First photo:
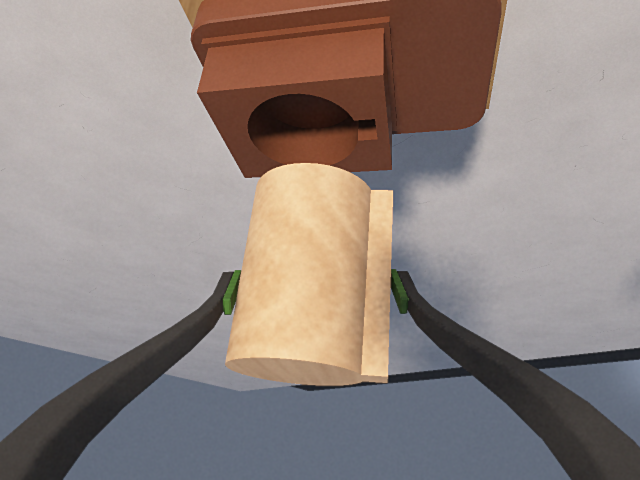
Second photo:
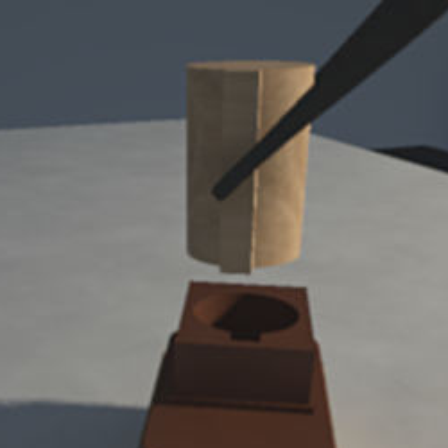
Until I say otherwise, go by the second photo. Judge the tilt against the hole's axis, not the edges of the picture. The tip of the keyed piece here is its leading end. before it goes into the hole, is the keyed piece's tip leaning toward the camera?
yes

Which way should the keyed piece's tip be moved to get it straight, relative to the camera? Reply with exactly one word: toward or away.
away

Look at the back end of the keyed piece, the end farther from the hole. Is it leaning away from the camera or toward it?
Away

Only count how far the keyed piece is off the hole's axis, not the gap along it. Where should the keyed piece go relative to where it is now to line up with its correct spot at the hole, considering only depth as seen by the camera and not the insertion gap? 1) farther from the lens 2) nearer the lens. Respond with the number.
1

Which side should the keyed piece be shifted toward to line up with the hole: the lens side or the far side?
the far side

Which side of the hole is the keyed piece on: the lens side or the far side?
the lens side

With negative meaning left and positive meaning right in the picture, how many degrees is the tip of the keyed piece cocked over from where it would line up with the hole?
2°

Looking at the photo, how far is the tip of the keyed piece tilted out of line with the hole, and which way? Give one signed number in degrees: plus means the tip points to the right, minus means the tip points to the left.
2°

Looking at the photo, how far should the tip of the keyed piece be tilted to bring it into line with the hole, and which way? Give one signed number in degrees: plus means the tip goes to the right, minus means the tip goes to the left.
-2°

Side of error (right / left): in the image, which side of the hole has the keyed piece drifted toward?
Left
